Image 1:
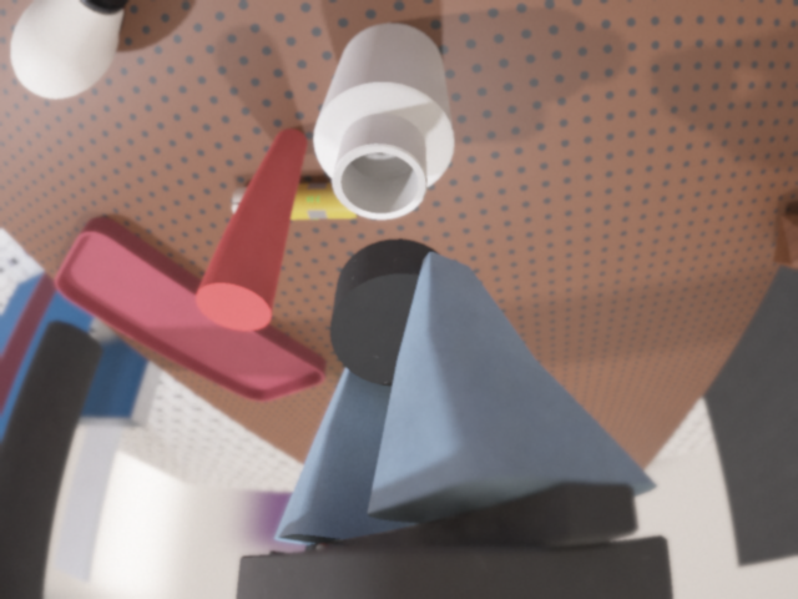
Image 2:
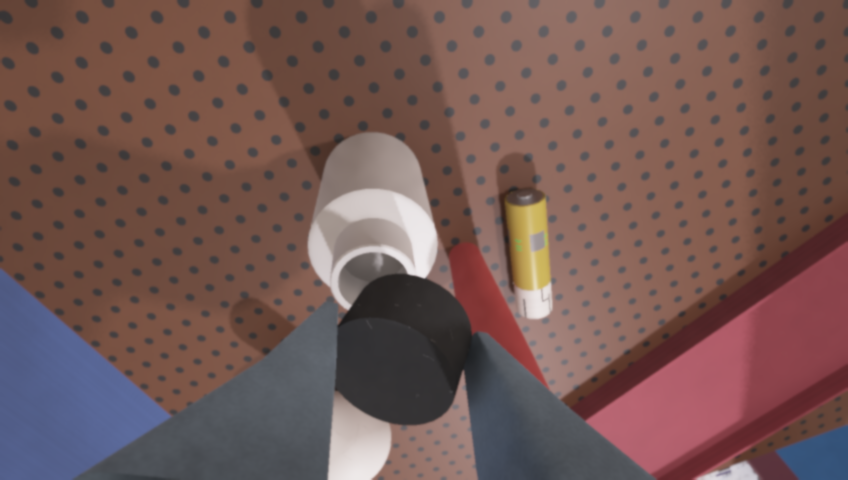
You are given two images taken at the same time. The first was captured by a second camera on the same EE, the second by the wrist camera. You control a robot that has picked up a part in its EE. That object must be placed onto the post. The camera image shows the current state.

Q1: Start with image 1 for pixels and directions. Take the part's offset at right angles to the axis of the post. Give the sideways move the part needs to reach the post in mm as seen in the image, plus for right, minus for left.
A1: -6.3 mm
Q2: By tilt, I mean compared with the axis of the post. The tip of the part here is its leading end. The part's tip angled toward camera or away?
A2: away
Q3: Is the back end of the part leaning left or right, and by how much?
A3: Right, 3°
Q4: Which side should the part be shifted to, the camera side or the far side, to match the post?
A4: The camera side, 10.2 mm.
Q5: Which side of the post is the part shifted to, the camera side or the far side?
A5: The far side, 10.2 mm.
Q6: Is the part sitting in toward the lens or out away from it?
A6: out
